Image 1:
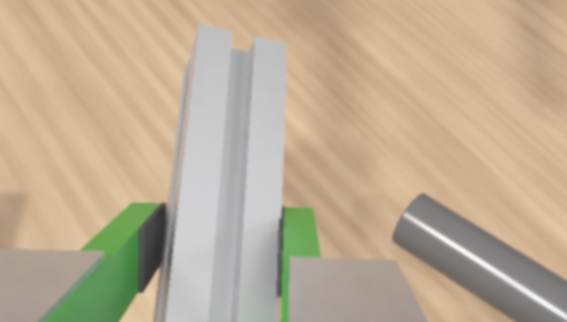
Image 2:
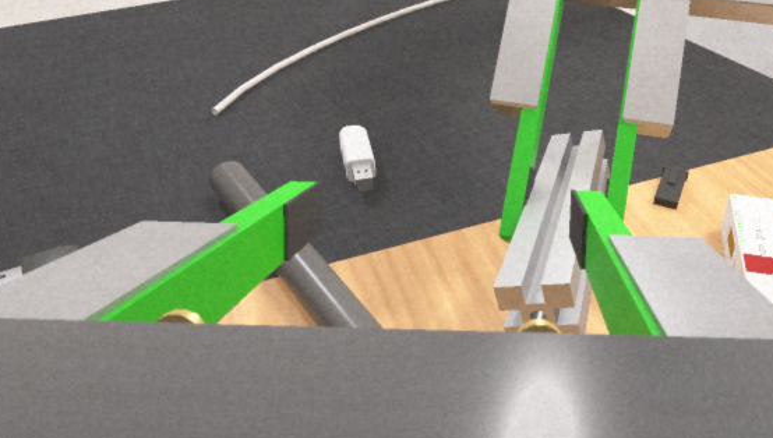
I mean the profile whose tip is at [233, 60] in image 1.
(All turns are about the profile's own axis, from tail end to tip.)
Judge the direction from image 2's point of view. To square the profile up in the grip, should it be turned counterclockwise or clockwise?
clockwise
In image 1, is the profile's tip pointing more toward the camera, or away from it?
away
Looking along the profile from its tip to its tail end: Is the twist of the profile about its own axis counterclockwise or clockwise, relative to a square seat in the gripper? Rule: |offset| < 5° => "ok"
counterclockwise
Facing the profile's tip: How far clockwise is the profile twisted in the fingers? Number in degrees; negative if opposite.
-16
